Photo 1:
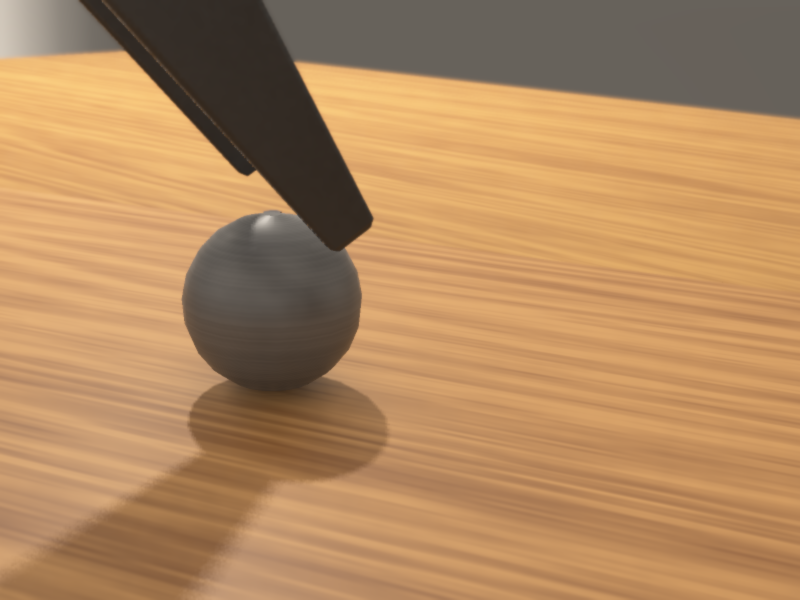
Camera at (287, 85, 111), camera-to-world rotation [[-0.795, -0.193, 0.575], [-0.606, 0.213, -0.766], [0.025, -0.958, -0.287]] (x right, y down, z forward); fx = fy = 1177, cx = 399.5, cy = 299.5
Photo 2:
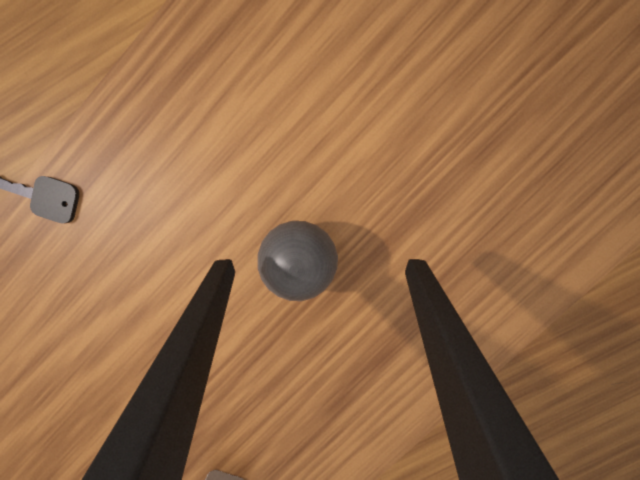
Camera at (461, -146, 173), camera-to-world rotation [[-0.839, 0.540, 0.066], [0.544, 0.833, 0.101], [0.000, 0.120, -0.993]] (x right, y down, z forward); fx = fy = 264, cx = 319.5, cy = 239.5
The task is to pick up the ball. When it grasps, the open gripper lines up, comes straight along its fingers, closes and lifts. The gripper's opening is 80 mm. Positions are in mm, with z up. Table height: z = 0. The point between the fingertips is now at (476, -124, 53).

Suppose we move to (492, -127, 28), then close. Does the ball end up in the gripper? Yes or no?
Yes
